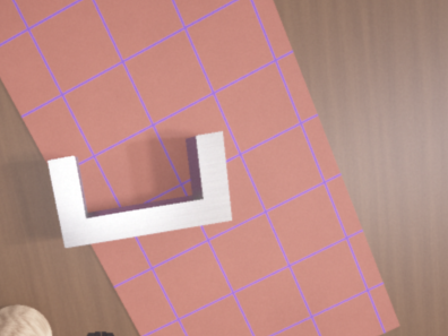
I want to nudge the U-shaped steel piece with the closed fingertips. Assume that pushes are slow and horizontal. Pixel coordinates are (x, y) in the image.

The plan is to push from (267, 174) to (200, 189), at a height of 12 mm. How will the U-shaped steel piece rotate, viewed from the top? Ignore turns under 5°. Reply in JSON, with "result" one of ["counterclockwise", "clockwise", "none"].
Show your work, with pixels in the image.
In the image, it goes mostly left.
The center of mass is at (141, 201).
The push's line passes through the center of mass.
Pushing left, through the center of mass, slides it with almost no turn.
Answer: {"result": "none"}
